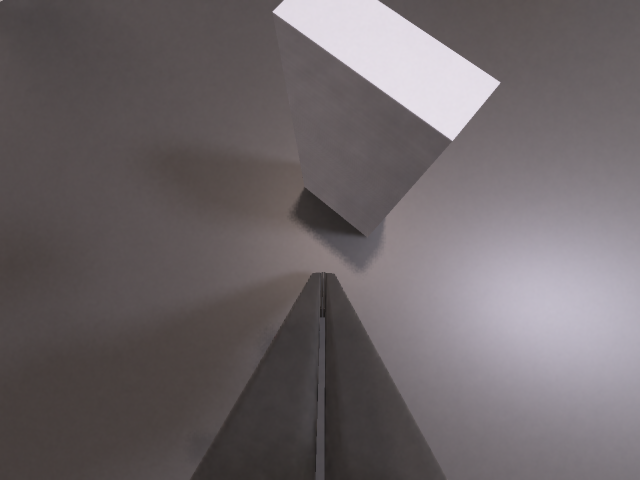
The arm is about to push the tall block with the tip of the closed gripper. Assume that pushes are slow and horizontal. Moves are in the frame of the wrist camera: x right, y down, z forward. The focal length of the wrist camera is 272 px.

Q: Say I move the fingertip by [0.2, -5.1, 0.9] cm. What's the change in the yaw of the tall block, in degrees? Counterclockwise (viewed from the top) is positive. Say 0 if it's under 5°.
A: -24
